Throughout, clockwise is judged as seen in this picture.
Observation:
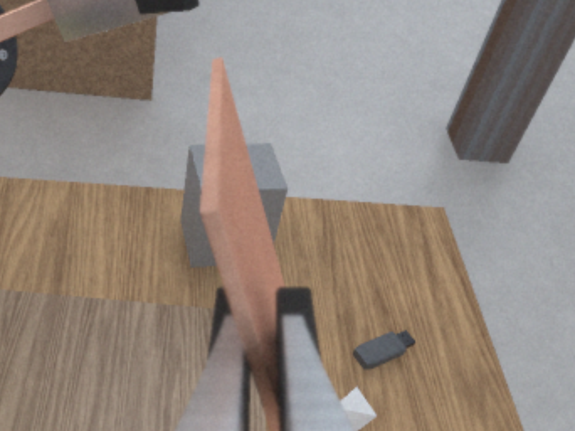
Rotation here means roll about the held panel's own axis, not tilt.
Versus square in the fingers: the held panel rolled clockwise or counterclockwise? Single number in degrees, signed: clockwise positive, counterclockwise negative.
-14
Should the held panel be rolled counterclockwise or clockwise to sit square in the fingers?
clockwise
